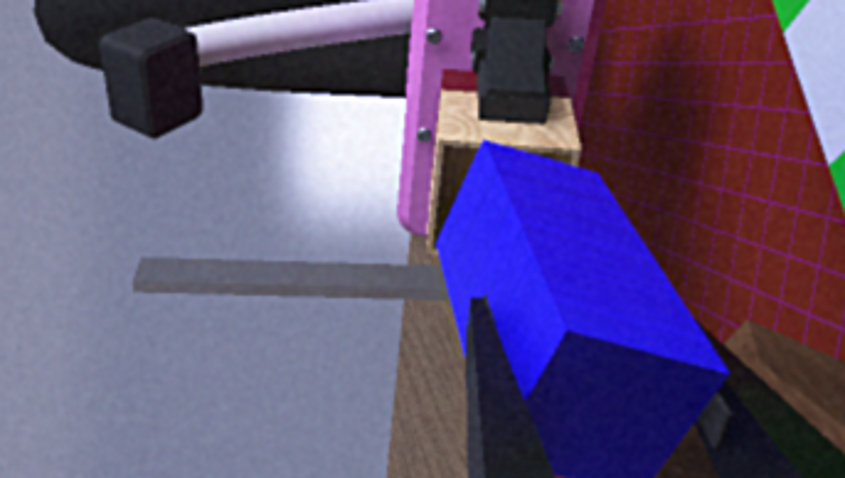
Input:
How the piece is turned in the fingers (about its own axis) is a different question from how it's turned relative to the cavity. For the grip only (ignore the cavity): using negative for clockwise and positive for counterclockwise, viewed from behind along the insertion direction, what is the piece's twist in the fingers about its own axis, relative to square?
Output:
-16.6°

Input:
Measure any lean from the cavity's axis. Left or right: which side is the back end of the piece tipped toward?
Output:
Right

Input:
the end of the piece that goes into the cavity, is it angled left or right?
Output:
left

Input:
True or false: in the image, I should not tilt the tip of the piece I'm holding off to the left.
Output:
True

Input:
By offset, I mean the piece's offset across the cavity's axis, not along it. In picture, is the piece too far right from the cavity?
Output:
Yes

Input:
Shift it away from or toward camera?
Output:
Away

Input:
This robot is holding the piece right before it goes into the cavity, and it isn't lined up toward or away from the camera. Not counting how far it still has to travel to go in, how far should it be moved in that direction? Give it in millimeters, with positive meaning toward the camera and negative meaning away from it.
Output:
-12.3 mm

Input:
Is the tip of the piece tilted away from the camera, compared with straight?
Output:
Yes

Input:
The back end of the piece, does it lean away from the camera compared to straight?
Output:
No

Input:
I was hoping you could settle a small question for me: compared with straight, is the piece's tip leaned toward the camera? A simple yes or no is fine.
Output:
No

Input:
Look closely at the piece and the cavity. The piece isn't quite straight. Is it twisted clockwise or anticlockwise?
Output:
clockwise

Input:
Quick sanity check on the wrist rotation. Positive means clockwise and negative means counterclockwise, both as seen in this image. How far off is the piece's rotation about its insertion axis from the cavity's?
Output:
16.7°
